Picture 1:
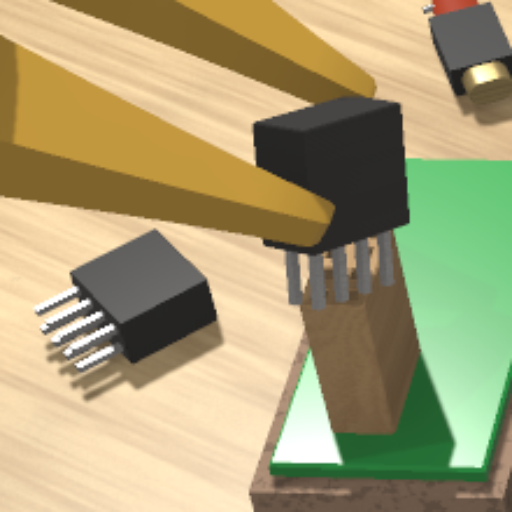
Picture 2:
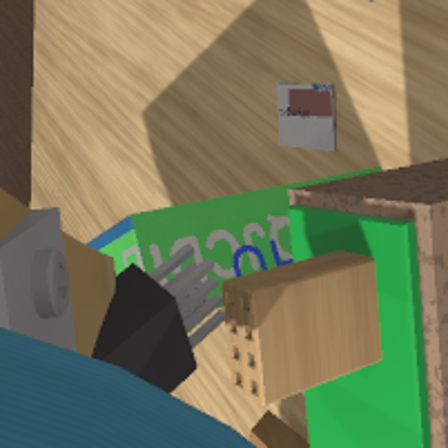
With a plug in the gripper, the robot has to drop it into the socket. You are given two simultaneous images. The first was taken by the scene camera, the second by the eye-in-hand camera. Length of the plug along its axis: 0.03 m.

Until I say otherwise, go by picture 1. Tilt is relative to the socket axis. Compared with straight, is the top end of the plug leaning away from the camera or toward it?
Away

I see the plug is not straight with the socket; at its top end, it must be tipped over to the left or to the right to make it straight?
It must be tipped to the left.

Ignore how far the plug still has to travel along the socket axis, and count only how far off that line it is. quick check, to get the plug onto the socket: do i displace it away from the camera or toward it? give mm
away from the camera, 12 mm

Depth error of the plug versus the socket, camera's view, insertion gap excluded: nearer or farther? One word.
nearer
